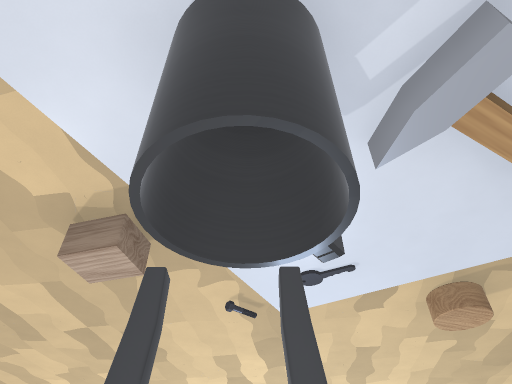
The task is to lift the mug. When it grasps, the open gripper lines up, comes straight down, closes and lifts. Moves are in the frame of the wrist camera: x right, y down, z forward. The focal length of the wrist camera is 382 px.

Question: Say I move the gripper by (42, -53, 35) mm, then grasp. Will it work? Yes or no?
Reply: Yes

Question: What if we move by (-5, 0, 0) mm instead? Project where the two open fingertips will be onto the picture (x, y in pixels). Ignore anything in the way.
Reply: (154, 274) and (264, 273)

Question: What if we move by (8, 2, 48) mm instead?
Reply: (211, 254) and (290, 254)

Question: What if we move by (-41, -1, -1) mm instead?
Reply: (39, 272) and (150, 272)

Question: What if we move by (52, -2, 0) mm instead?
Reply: (328, 268) and (438, 267)
